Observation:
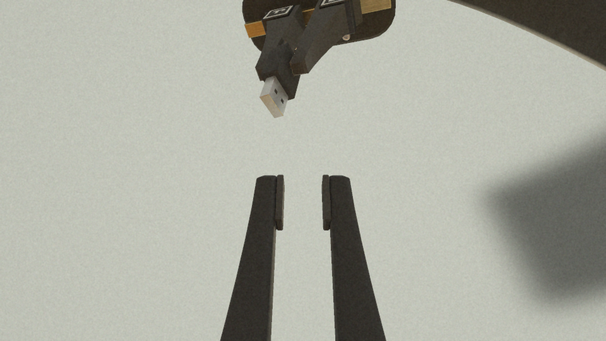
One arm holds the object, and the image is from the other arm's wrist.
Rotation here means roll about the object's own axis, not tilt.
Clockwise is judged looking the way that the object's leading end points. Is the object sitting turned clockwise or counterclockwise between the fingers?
clockwise

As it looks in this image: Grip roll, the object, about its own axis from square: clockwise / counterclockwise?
counterclockwise
